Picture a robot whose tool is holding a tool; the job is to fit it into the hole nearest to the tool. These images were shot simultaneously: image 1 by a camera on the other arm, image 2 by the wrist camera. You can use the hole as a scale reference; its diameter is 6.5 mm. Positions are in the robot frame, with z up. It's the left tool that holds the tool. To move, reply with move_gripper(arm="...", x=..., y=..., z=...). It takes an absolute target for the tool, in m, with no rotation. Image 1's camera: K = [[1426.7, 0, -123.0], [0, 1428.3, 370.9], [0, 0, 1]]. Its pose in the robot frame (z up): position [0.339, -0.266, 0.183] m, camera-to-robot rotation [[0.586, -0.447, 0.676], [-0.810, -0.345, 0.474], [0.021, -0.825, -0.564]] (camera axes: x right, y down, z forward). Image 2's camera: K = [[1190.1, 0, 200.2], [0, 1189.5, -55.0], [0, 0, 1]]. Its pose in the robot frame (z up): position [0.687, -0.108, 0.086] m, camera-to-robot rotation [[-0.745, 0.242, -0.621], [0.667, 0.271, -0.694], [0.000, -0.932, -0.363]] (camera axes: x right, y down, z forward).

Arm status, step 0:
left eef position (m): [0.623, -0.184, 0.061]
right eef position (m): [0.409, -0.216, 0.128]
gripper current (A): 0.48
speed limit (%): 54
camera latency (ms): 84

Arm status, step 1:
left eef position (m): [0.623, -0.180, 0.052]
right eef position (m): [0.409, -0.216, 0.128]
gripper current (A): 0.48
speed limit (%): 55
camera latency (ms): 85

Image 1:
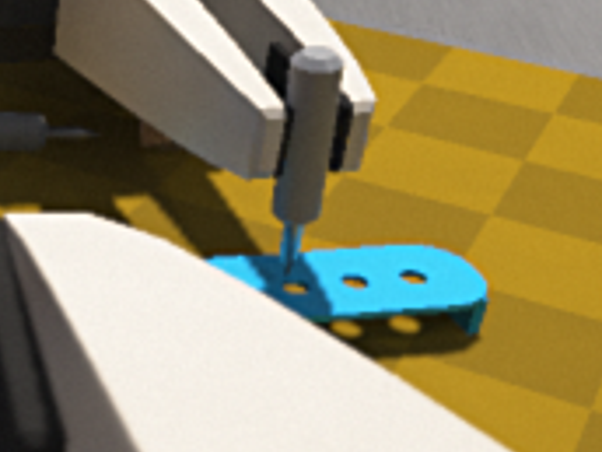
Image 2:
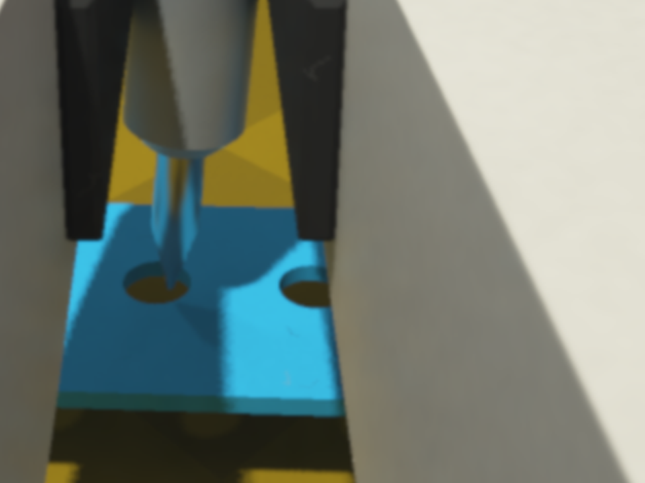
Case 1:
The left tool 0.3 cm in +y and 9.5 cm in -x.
move_gripper(arm="left", x=0.528, y=-0.177, z=0.052)
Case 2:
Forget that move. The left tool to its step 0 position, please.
move_gripper(arm="left", x=0.623, y=-0.184, z=0.061)
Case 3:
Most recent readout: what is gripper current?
0.48 A
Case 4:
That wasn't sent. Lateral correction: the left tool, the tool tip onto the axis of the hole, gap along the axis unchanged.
move_gripper(arm="left", x=0.622, y=-0.183, z=0.052)
